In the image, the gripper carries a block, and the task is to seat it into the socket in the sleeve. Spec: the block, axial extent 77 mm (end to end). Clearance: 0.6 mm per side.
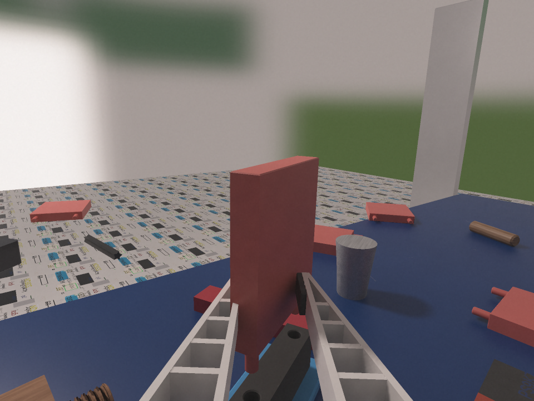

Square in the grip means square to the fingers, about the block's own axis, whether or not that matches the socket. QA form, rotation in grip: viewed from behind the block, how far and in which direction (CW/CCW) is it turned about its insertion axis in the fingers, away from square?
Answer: 27° CW
